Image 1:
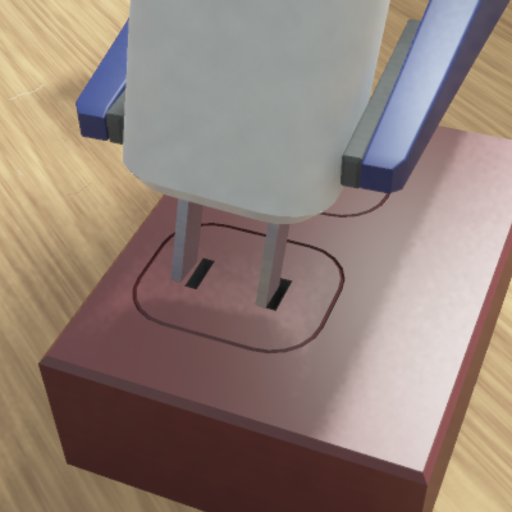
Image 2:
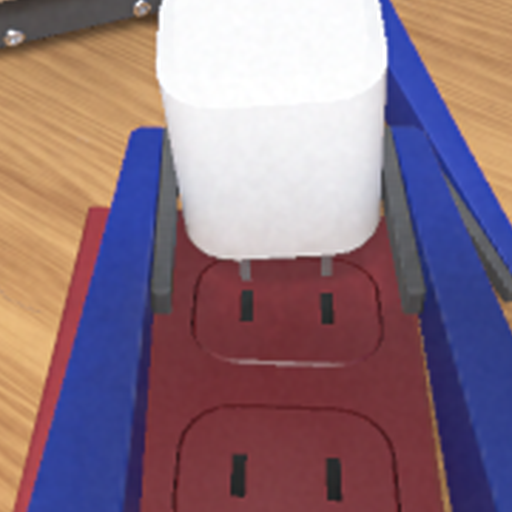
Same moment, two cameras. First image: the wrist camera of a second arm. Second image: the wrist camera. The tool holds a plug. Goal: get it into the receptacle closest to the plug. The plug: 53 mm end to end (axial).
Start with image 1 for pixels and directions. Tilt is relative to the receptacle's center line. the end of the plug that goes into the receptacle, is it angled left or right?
left

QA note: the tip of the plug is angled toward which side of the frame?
Left

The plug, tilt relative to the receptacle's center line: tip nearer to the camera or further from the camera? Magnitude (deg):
Nearer, 10°

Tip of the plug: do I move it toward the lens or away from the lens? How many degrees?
Away from the lens, 10°

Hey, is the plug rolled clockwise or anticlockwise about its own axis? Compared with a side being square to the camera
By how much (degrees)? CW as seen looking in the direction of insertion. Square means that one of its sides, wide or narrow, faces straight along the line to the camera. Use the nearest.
Clockwise, 16°

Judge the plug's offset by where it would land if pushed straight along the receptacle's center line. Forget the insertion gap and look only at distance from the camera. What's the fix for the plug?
Move it away from the camera.

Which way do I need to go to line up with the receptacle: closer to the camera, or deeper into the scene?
Deeper into the scene.

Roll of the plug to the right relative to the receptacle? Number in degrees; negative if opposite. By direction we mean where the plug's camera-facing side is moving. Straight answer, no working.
3

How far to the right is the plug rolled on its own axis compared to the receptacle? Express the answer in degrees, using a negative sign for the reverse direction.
3

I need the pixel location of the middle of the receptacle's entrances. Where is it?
(238,283)

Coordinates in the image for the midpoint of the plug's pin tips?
(225,284)

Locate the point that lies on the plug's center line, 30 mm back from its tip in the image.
(251,81)

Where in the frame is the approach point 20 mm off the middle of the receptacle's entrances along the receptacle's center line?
(233,174)

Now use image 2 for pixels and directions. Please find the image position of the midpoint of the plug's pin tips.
(285,262)

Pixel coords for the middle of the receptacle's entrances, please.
(286,307)

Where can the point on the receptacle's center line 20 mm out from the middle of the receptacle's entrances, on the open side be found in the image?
(291,210)

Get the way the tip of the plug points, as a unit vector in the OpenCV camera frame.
[0.08, 0.67, 0.73]

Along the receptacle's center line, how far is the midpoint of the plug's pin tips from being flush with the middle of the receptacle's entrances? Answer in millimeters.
4.6 mm

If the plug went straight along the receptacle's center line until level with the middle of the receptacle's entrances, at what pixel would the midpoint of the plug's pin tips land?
(284,283)

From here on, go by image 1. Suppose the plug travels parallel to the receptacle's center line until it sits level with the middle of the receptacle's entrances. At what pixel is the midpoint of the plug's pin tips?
(226,307)
